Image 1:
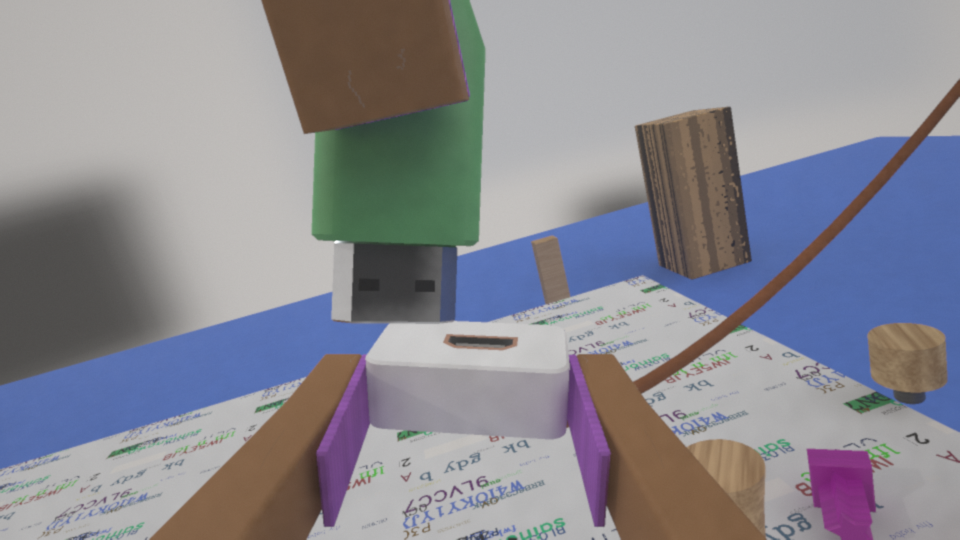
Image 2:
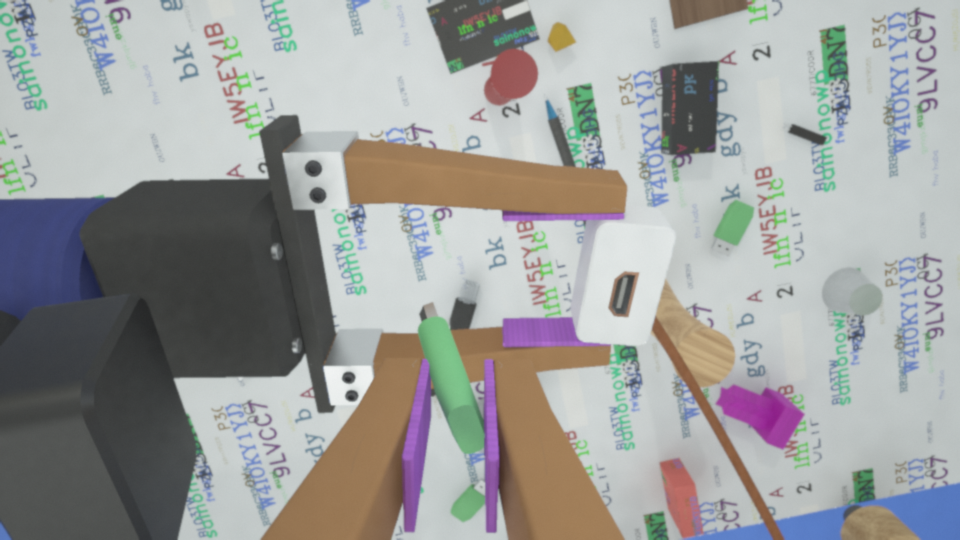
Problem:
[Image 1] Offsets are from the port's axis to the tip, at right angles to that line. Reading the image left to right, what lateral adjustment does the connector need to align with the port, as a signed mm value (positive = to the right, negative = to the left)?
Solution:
+13.0 mm
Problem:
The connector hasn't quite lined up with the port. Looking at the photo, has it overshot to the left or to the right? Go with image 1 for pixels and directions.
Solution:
It has overshot to the left.
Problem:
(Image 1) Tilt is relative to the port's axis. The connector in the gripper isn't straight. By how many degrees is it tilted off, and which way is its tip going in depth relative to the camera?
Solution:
16°, tip toward the camera
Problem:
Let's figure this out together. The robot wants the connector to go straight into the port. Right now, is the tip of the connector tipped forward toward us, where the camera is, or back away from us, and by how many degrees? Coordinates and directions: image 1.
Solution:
Forward toward us, 16 degrees.
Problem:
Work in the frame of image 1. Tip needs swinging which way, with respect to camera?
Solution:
Away from the camera.
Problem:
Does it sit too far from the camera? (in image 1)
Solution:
No.
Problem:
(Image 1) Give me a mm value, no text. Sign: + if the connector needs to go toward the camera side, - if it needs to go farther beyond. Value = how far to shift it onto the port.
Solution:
-56.2
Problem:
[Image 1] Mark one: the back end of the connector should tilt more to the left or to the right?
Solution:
left
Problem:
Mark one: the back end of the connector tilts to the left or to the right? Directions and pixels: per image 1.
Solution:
right
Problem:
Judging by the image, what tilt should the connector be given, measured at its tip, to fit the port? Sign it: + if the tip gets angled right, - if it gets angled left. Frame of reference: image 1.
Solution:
3°
